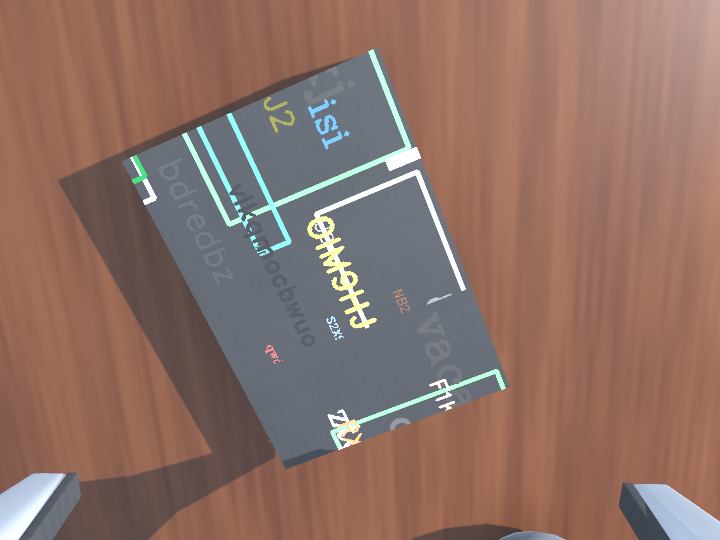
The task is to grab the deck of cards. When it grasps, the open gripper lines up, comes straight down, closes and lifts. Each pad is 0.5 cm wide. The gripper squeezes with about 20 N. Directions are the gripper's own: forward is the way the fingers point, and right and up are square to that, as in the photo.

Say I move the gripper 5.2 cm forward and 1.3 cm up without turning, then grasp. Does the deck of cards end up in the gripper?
Yes.

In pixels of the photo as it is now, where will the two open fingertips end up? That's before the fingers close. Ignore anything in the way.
(164, 312) and (545, 319)

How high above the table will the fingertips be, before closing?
0.9 cm
